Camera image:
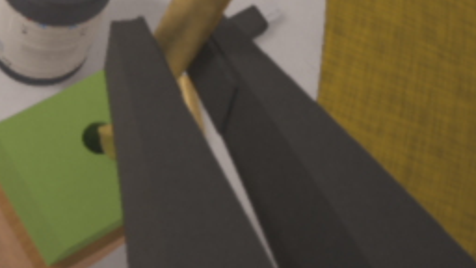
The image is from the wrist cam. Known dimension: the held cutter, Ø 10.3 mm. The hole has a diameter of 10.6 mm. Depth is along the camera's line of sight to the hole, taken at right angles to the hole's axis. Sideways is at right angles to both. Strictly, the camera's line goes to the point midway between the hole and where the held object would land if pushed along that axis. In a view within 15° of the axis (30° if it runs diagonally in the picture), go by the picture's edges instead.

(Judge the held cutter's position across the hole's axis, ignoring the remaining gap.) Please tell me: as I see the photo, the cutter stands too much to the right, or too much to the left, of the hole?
Too much to the right
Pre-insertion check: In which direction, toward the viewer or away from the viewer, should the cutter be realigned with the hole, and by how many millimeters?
Away from the viewer, 1 mm
